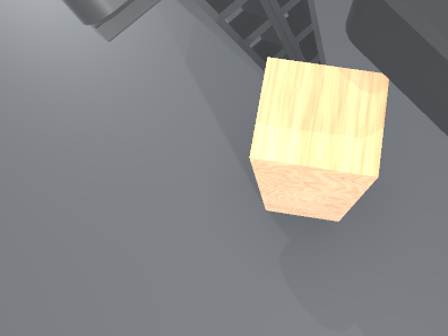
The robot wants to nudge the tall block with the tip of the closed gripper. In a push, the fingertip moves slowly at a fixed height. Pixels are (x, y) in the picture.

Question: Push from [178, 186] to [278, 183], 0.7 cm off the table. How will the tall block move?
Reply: It slides along with almost no turn.
